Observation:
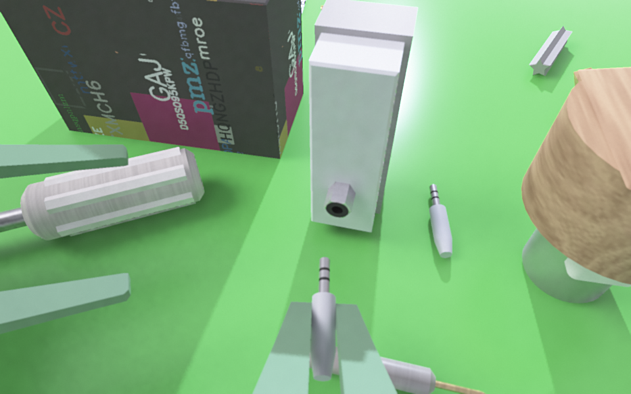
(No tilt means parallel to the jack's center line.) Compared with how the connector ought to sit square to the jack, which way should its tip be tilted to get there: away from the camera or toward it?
Toward it

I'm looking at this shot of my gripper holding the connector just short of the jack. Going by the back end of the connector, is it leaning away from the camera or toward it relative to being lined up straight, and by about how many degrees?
Toward the camera, 3°

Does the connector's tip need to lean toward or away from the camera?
It needs to lean toward the camera.

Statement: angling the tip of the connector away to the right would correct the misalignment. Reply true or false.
true

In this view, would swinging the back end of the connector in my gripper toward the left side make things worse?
No

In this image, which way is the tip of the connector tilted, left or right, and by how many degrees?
Left, 11 degrees
